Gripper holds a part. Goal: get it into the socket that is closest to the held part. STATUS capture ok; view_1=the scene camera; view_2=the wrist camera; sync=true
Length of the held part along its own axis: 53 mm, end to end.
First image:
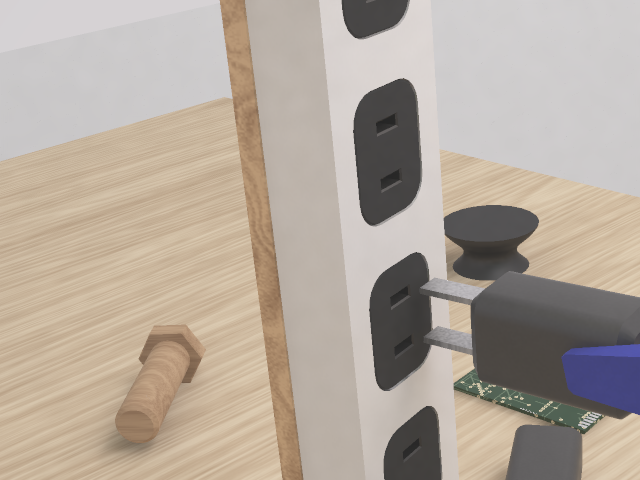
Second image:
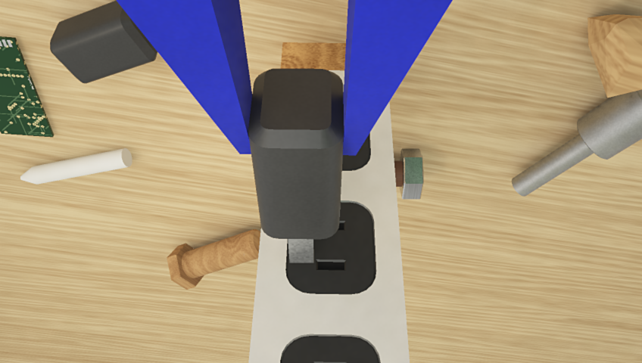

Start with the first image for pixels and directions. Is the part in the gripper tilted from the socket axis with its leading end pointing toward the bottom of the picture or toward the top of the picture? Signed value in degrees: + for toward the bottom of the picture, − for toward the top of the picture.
0
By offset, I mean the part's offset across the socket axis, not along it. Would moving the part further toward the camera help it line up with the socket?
Yes
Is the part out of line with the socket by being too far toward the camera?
No
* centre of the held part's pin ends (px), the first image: (427, 309)
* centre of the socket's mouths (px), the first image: (402, 321)
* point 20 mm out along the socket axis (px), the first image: (478, 340)
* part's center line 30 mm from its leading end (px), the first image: (543, 337)
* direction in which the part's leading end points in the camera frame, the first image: [-0.78, -0.16, 0.60]
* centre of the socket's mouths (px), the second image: (331, 244)
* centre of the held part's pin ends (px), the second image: (302, 240)
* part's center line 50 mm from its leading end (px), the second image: (297, 109)
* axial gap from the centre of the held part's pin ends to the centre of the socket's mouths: 1.8 mm
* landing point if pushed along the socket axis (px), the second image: (302, 244)
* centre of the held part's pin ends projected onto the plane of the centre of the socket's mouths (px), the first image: (421, 308)
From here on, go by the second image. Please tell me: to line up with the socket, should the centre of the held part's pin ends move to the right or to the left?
right
